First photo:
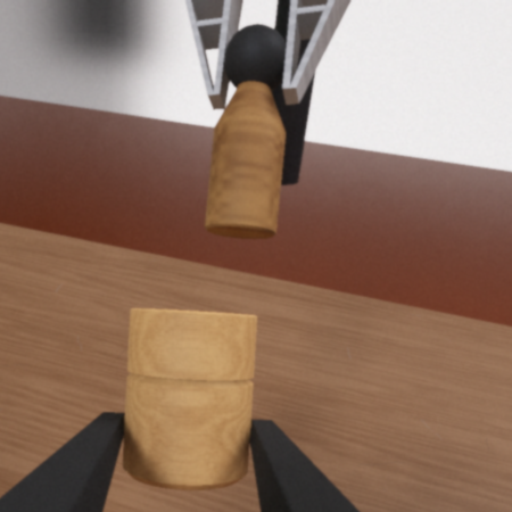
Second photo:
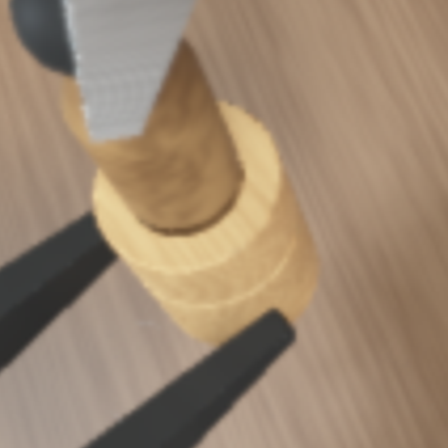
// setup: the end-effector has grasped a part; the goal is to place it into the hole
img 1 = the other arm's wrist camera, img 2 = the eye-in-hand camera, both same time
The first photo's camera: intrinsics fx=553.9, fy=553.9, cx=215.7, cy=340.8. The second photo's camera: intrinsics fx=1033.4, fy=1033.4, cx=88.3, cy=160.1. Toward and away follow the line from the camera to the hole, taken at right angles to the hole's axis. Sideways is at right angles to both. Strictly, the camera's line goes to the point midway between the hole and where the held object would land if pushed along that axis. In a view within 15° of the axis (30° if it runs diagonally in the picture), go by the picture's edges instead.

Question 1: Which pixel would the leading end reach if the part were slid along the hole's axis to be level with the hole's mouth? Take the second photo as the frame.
(212, 229)
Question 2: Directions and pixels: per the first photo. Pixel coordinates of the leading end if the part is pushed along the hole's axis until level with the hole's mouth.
(235, 314)
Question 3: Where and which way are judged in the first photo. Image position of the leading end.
(240, 232)
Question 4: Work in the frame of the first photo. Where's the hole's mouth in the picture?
(194, 312)
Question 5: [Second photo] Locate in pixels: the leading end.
(178, 172)
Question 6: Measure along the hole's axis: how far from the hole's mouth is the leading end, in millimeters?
20 mm
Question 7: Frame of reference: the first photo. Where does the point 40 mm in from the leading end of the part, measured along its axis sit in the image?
(255, 69)
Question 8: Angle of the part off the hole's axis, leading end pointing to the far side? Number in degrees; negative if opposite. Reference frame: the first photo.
-0.6
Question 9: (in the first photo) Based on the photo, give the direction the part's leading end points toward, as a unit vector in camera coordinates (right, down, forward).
[-0.09, 1.00, 0.02]
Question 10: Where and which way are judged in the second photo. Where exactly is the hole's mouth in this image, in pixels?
(184, 181)
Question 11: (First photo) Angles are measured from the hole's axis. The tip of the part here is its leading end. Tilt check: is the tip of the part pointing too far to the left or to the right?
left
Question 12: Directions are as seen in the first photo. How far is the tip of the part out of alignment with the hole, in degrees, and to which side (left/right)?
2.1 degrees, left
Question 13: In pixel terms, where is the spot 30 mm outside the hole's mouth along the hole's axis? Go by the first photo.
(200, 190)
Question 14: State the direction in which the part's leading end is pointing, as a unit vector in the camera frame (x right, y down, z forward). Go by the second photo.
[0.31, 0.44, 0.84]
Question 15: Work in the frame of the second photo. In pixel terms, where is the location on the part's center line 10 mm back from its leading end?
(160, 140)
